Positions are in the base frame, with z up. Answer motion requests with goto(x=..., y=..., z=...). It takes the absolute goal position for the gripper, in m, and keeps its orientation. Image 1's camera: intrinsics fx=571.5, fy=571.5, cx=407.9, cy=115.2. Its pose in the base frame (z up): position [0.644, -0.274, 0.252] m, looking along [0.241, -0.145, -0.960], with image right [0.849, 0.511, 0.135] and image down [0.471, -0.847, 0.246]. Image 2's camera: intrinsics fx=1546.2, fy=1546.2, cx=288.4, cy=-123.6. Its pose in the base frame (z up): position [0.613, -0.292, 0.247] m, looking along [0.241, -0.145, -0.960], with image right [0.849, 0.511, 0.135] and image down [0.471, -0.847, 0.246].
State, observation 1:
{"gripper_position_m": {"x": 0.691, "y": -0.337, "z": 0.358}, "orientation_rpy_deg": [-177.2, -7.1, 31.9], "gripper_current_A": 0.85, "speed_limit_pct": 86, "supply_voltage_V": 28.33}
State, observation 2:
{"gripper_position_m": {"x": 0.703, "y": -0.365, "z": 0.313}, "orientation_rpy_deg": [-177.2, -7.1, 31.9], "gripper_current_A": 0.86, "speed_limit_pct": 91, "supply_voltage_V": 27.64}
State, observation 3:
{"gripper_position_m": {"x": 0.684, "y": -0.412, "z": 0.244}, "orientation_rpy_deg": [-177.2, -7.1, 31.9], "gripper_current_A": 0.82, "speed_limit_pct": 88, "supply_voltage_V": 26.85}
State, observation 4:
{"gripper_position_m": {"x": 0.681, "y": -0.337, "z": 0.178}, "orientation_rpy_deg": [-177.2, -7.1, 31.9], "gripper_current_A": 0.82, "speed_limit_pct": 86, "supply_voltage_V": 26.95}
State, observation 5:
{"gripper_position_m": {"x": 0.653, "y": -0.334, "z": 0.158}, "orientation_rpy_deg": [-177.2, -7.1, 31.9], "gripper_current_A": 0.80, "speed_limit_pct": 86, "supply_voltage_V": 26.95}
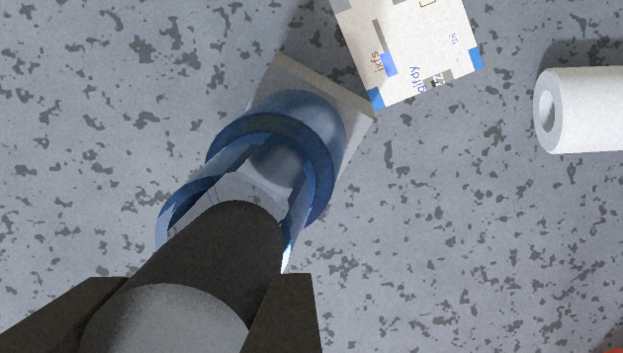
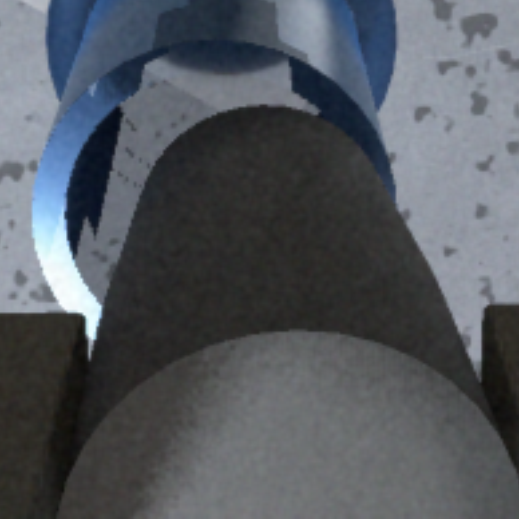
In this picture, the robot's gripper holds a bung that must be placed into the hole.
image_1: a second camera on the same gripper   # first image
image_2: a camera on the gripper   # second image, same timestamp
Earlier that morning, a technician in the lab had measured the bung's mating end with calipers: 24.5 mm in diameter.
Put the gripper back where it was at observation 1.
goto(x=0.691, y=-0.337, z=0.358)
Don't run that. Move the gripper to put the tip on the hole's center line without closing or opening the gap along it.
goto(x=0.650, y=-0.336, z=0.158)
